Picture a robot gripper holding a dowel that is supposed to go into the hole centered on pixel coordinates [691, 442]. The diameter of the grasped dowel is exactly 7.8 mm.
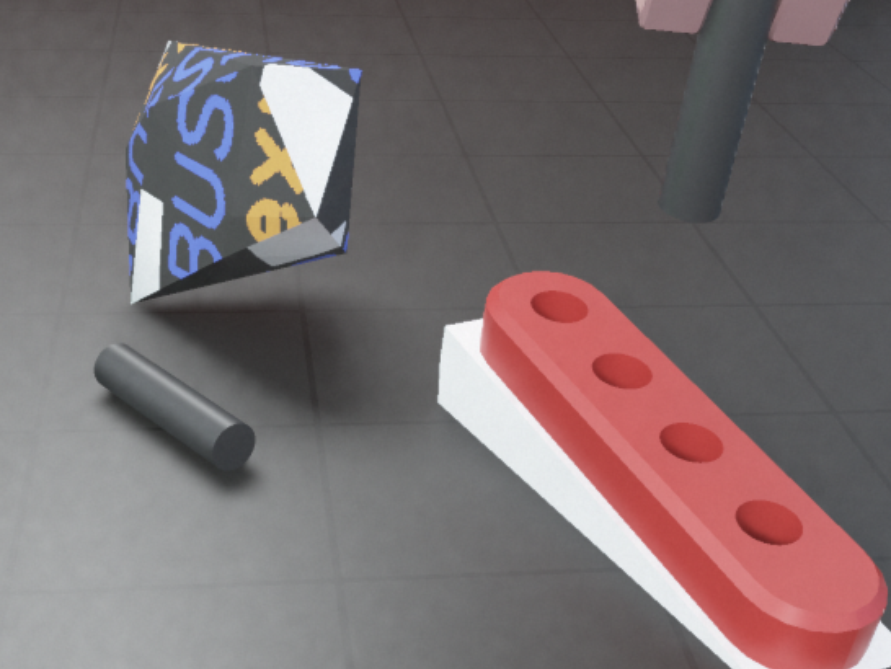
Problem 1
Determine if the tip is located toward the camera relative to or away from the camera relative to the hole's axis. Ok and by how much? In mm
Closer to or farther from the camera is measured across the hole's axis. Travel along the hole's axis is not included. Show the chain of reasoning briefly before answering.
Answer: Tip at (688, 206), hole at (691, 442)
Gap along the axis ≈ 37.0 mm
Pushed straight in, it lands at (628, 441)
Its miss has a component of 14.8 px toward the camera
Scale that way ≈ 4.2 px/mm
Offset = 14.8 / 4.2 = 3.5 mm
Answer: 3.5 mm toward
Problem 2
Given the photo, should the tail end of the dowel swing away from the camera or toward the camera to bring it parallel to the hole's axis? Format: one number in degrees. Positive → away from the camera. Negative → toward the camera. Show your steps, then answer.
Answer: Tip at (688, 206)
20 mm back along its center line: (727, 54)
If it were straight, that would be at (727, 54)
The difference has a component of 0.0 px toward the camera
At about 3.32 px/mm, that's 0.0 / 3.32 = 0.0 mm
Its tail end leans asin(0.0 / 20) = 0° that way
Answer: 0
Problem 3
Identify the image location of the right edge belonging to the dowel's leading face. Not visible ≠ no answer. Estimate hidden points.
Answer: (719, 214)
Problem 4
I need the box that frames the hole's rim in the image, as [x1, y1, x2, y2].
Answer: [659, 422, 723, 462]
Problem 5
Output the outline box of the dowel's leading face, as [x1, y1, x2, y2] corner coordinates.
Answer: [658, 191, 720, 222]
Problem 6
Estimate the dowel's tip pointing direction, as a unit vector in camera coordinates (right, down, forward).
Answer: [-0.13, 0.78, 0.61]
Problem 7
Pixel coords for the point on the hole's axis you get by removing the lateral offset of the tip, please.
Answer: (758, 210)
